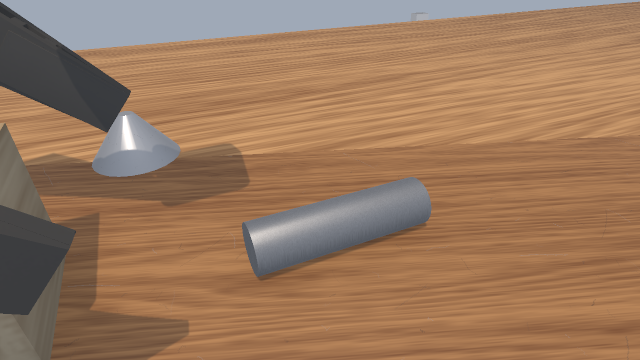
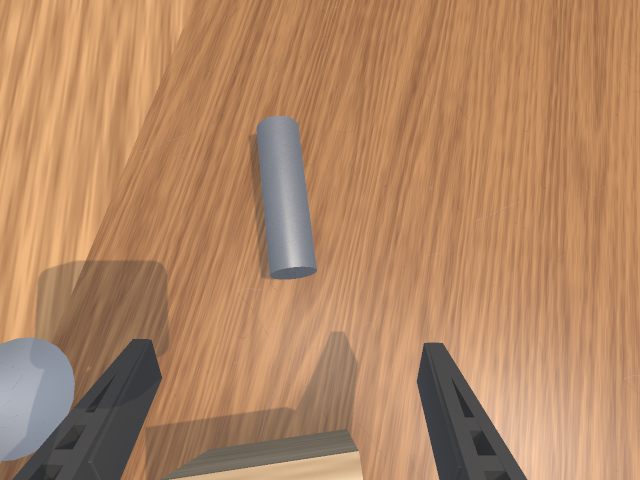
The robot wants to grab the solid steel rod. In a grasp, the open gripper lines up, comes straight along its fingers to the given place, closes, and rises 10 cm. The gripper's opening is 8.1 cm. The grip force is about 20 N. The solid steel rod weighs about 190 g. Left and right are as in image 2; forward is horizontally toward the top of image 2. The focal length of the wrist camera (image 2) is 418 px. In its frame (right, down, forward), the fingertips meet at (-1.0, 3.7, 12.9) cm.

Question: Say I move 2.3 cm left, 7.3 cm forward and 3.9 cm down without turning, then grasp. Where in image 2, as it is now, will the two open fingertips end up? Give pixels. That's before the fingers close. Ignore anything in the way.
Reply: (157, 195) and (336, 197)

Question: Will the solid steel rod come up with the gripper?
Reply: Yes.

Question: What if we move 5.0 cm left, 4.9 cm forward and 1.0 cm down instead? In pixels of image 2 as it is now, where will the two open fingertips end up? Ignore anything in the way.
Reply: (48, 222) and (267, 224)

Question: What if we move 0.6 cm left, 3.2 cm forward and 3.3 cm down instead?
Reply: (181, 281) and (380, 283)
